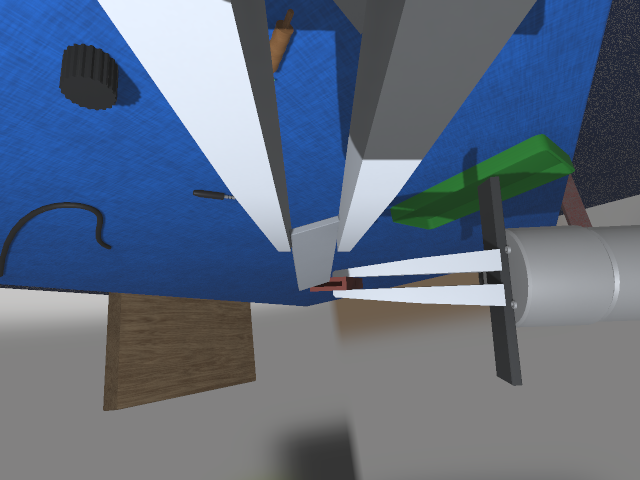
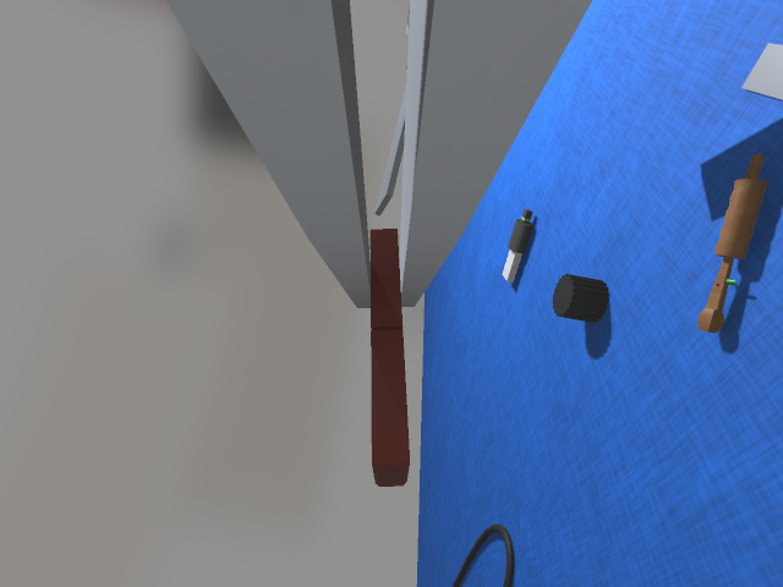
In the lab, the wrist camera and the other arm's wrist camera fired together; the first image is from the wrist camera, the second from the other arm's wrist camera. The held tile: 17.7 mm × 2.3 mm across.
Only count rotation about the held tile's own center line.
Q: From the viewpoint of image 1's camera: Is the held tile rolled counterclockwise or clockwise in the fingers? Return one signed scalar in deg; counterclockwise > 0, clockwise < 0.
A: 18
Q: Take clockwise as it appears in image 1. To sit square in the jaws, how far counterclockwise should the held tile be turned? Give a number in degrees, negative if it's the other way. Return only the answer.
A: -18
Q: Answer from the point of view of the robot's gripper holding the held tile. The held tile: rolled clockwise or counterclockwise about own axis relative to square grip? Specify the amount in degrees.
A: counterclockwise, 18°
